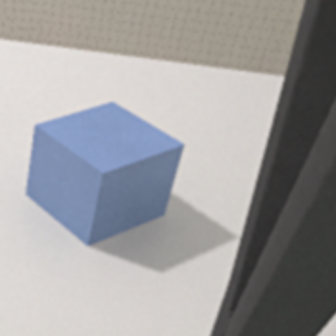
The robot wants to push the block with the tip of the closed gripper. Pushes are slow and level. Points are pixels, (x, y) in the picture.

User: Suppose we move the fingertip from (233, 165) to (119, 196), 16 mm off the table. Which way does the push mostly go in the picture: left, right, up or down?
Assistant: left

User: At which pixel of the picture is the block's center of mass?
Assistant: (100, 170)

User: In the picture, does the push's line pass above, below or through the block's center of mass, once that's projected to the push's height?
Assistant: Below it

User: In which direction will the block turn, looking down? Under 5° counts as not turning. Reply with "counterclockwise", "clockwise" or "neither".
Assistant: clockwise
